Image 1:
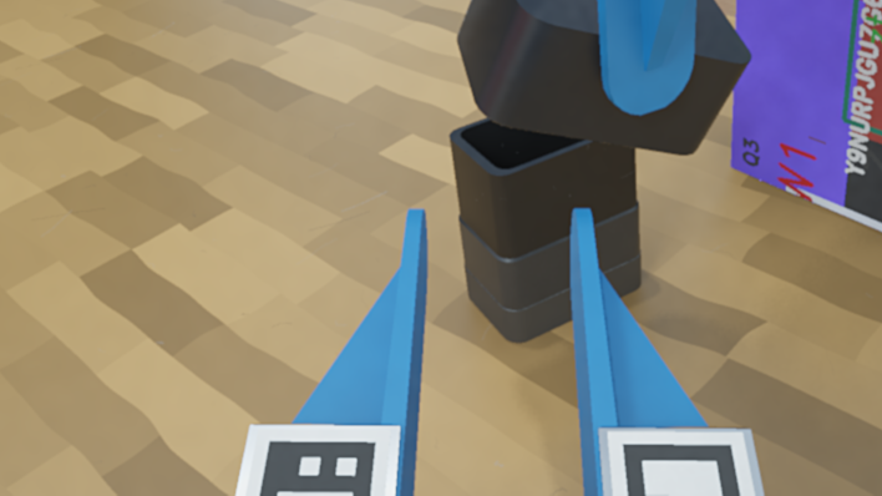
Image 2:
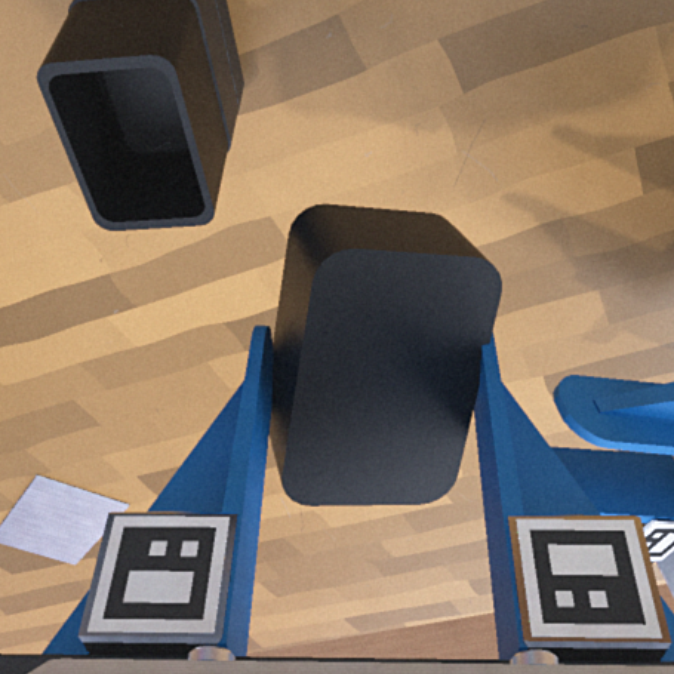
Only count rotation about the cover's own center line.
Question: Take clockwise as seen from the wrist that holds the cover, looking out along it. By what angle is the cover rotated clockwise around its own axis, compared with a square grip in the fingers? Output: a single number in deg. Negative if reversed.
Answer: 10

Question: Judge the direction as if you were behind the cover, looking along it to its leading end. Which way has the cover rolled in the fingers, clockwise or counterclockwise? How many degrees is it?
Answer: Clockwise, 10°
